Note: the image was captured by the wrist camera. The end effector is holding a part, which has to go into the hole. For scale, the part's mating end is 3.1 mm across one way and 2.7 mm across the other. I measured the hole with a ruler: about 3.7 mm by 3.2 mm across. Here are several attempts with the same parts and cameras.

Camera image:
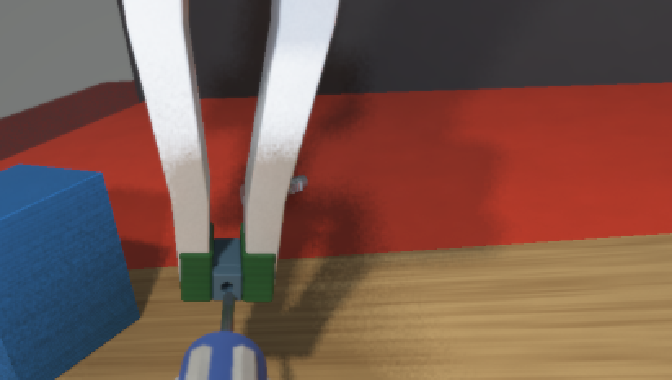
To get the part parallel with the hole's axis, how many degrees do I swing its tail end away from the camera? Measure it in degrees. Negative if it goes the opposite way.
+10
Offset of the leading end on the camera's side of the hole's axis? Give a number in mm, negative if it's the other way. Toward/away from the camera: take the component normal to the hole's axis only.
-0.9
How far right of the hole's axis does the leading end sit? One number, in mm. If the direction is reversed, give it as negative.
+0.5
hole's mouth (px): [227, 288]
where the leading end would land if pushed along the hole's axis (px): [229, 290]

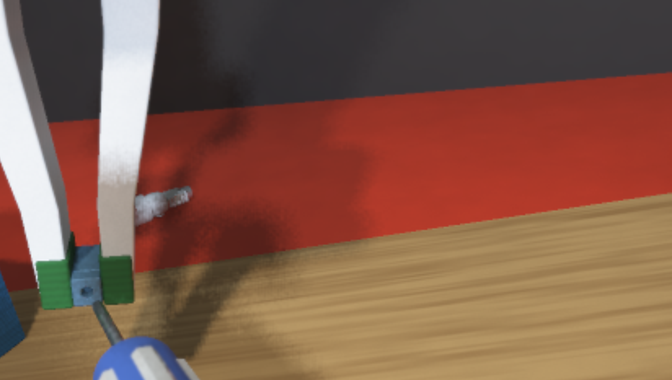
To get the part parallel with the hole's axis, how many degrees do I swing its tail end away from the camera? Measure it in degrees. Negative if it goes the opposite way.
+10
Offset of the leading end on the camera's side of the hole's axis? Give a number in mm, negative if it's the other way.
+1.7
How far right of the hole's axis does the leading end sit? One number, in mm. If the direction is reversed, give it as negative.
+3.0
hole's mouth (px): [86, 292]
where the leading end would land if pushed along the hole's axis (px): [98, 288]
